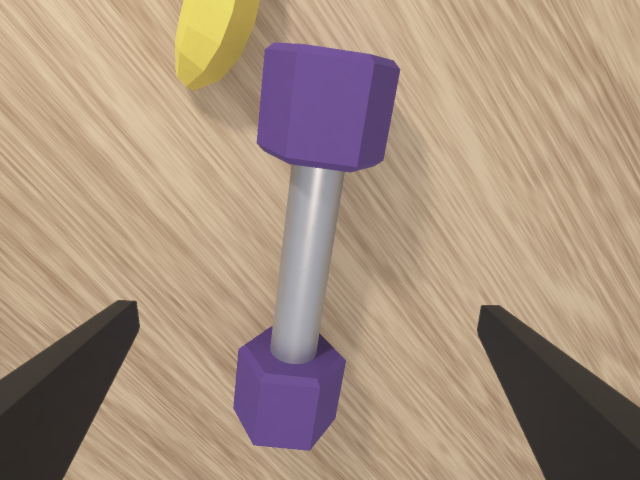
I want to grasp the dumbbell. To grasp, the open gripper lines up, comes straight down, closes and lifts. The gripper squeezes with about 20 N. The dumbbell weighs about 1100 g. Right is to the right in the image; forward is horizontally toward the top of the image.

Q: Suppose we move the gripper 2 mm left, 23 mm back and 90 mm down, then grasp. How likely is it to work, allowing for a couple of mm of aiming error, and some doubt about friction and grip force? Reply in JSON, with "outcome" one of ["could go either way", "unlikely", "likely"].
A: {"outcome": "could go either way"}
